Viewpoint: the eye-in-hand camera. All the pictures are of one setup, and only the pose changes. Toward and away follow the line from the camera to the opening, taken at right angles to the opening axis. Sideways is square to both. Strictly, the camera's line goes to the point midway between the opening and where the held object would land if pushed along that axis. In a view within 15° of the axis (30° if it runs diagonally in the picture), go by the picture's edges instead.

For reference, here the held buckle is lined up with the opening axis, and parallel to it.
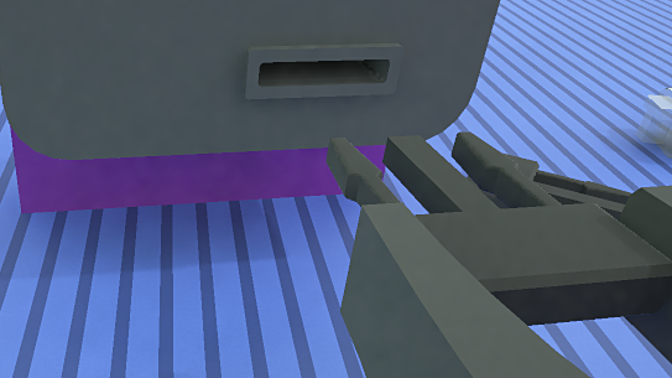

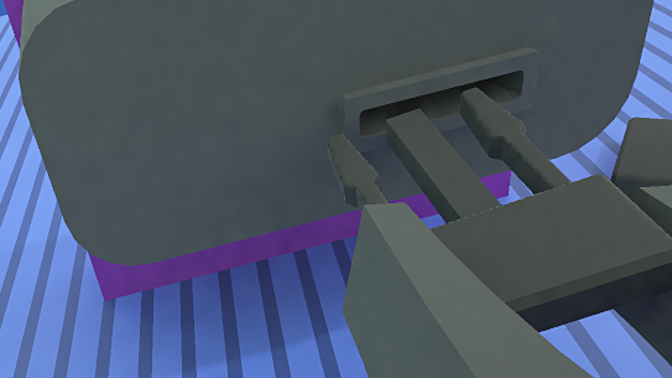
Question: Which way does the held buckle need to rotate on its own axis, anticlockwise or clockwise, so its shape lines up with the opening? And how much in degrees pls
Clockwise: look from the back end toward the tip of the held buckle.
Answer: 5.7° clockwise
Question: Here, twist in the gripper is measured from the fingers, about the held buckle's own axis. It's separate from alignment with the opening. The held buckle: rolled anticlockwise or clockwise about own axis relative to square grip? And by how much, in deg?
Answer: 18.1° anticlockwise
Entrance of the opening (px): (441, 104)
